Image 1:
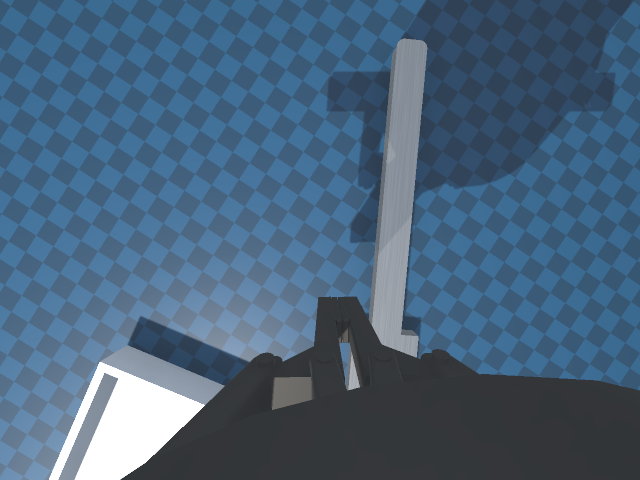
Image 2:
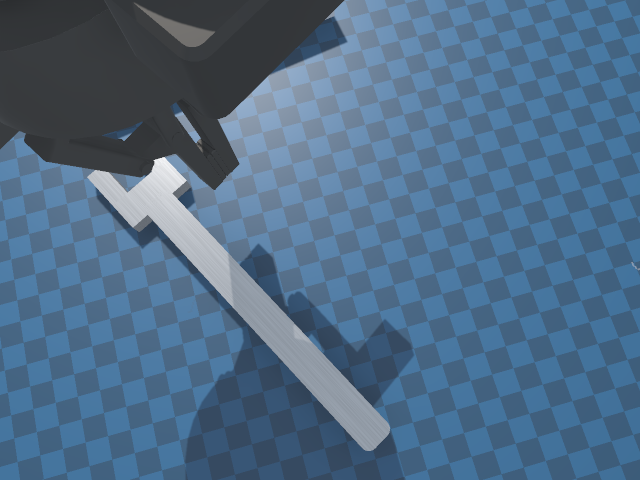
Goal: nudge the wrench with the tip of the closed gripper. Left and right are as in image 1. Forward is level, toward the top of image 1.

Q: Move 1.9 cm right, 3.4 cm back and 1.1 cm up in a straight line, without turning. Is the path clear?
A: Yes
